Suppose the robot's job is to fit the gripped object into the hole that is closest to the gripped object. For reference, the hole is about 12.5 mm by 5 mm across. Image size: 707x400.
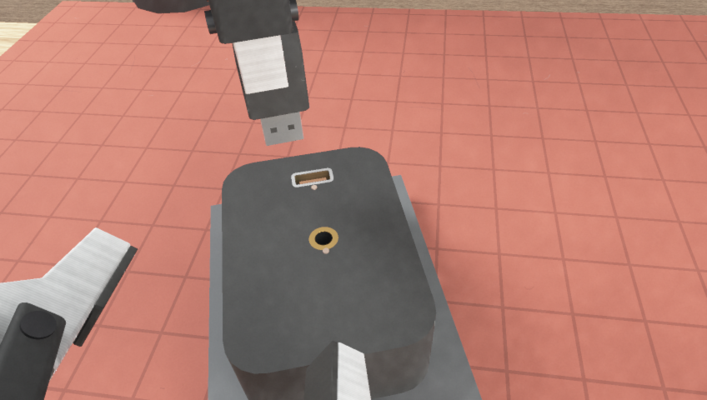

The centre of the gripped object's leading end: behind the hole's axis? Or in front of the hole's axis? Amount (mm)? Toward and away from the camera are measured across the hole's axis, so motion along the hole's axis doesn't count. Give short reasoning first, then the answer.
Tip at [284, 138], hole at [312, 177]
Gap along the axis ≈ 24.6 mm
Pushed straight in, it lands at [294, 193]
Its miss has a component of 12.5 px toward the viewer
Scale that way ≈ 1.99 px/mm
Offset = 12.5 / 1.99 = 6.3 mm
Final answer: in front, 6.3 mm
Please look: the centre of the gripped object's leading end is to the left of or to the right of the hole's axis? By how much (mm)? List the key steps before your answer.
Tip at [284, 138], hole at [312, 177]
Gap along the axis ≈ 24.6 mm
Pushed straight in, it lands at [294, 193]
Its miss has a component of 20.3 px to the left
Scale that way ≈ 2.84 px/mm
Offset = 20.3 / 2.84 = 7.1 mm
Final answer: left, 7.1 mm
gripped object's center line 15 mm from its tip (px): [276, 98]
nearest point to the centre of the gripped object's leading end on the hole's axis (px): [304, 123]
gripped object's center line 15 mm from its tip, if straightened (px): [276, 98]
